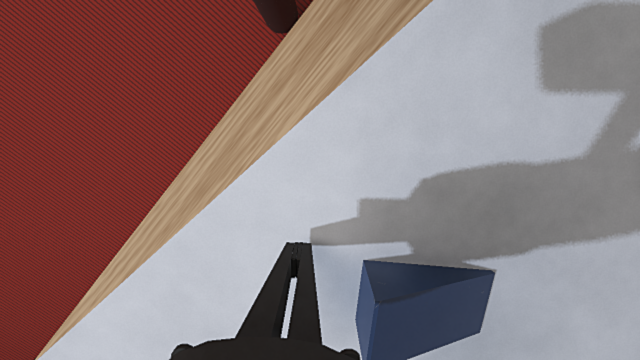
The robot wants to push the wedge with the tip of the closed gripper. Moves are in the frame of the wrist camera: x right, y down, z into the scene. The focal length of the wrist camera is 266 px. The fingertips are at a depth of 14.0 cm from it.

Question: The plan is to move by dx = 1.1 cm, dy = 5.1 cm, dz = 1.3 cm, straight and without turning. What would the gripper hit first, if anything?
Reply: Nothing
